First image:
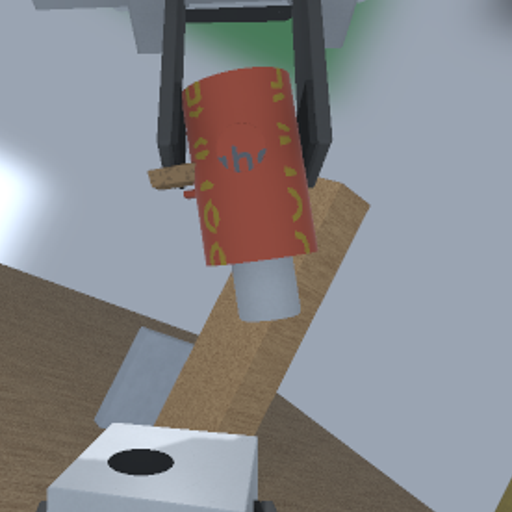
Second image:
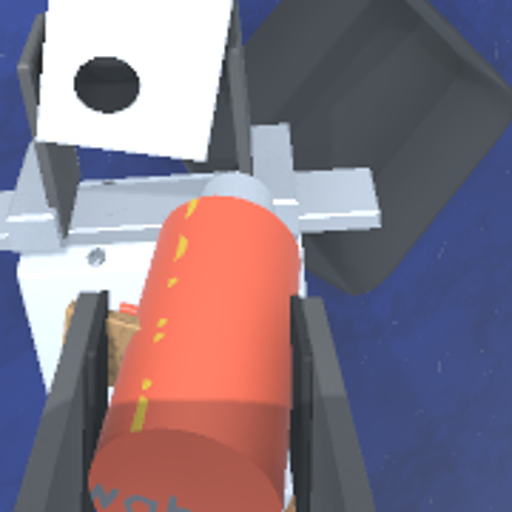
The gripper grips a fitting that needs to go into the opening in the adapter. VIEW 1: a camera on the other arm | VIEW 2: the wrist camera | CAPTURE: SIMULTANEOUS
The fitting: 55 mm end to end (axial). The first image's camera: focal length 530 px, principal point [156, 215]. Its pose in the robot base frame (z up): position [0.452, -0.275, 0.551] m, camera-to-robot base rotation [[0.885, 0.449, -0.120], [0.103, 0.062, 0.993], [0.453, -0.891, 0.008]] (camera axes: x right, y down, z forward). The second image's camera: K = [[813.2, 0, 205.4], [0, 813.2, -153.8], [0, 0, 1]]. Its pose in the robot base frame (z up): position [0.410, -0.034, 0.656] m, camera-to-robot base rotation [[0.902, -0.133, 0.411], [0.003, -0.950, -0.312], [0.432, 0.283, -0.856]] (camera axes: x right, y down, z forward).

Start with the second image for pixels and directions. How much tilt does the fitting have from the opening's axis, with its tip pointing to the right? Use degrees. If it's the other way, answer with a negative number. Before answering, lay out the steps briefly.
Tip at [238, 200]
50 mm back along its center line: [190, 464]
If it were straight, that would be at [247, 469]
The difference has a component of 56.9 px to the left
At about 7.36 px/mm, that's 56.9 / 7.36 = 7.7 mm
Its back end leans asin(7.7 / 50) = 9° that way, so its tip points to the right
Answer: 9
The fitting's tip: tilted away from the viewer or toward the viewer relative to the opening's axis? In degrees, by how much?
1 degree toward
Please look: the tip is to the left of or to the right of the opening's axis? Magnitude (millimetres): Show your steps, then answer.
Tip at [238, 200], opening at [106, 85]
Gap along the axis ≈ 35.1 mm
Pushed straight in, it lands at [234, 92]
Its miss has a component of 127.5 px to the right
Scale that way ≈ 4.26 px/mm
Offset = 127.5 / 4.26 = 29.9 mm
Answer: 29.9 mm right
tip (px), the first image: [270, 316]
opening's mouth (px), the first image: [140, 461]
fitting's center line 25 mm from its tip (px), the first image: [253, 209]
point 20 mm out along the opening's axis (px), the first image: [142, 375]
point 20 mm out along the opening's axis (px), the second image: [94, 141]
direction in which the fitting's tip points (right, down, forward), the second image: [0.17, -0.31, 0.94]
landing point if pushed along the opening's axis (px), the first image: [269, 471]
